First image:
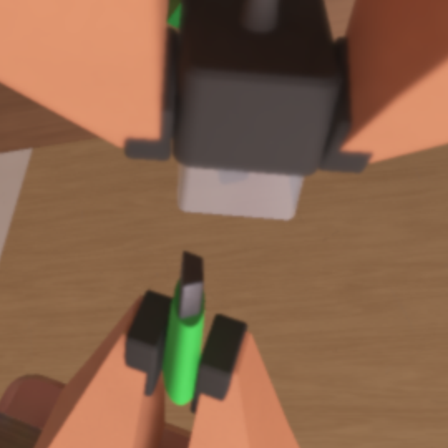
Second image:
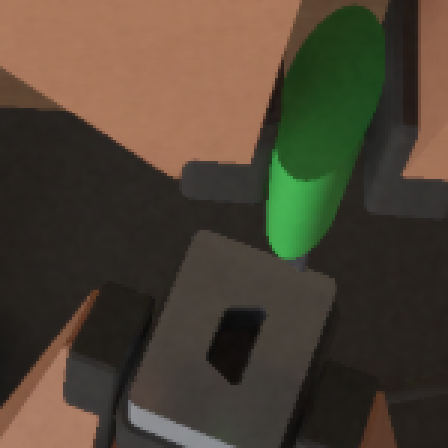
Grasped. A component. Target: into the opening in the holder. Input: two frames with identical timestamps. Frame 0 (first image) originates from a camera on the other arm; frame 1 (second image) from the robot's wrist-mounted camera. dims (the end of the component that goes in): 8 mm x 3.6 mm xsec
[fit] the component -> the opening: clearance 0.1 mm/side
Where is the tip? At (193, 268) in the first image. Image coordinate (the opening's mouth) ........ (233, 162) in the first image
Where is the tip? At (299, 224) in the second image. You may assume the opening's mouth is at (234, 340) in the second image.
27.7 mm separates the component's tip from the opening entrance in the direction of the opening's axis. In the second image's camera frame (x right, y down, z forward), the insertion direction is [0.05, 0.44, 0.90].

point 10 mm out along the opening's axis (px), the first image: (224, 212)
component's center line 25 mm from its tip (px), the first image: (181, 361)
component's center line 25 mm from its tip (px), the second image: (326, 107)
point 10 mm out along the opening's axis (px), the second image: (240, 311)
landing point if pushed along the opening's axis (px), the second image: (273, 318)
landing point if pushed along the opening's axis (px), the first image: (212, 143)
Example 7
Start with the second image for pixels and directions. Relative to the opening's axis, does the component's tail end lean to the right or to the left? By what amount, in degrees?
left, 1 degree
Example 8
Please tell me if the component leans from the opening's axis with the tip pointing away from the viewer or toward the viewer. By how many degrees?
away, 1 degree
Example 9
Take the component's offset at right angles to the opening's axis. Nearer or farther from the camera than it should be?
farther
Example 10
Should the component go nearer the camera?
Yes
